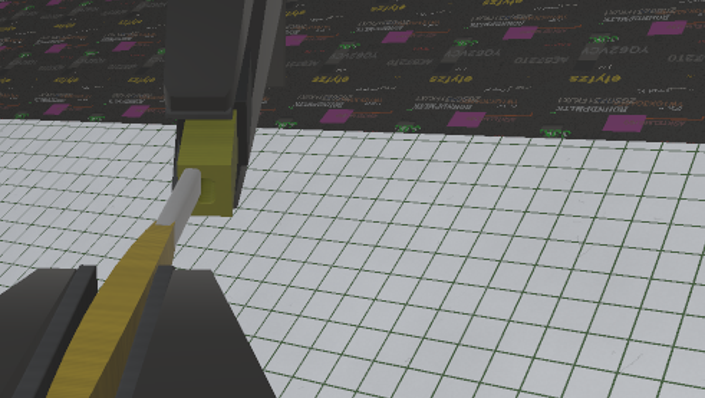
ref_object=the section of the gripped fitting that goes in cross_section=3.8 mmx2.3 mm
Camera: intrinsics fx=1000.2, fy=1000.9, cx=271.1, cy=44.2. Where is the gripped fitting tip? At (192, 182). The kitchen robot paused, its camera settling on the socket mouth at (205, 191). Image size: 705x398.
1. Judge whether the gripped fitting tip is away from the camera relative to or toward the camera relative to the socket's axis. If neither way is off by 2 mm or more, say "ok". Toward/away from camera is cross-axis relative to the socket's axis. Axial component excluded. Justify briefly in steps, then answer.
Tip at (192, 182), socket at (205, 191)
Gap along the axis ≈ 11.0 mm
Pushed straight in, it lands at (200, 132)
Its miss has a component of 57.8 px toward the camera
Scale that way ≈ 5.99 px/mm
Offset = 57.8 / 5.99 = 9.6 mm
So: toward

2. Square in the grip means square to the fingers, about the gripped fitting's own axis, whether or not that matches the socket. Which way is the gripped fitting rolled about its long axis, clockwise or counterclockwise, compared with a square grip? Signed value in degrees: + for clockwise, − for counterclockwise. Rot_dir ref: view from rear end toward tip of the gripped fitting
+1

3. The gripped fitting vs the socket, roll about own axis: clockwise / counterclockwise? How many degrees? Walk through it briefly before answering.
Across its tip, its midline runs from (183, 181) to (201, 182)
Matched to the socket, that would run from (183, 181) to (201, 182)
So it's rolled about 0°
So: 0 deg

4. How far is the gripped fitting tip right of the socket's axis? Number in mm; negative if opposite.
-1.8

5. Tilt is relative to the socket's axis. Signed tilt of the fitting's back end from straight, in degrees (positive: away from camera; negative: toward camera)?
-12°

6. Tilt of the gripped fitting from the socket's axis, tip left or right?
right

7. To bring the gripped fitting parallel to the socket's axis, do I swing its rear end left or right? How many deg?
8 deg right
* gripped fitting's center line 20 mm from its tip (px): (154, 257)
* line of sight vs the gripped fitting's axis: 26 deg
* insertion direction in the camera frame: [0.03, -0.48, 0.87]
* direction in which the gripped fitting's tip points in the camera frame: [0.13, -0.26, 0.96]
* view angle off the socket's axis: 38 deg
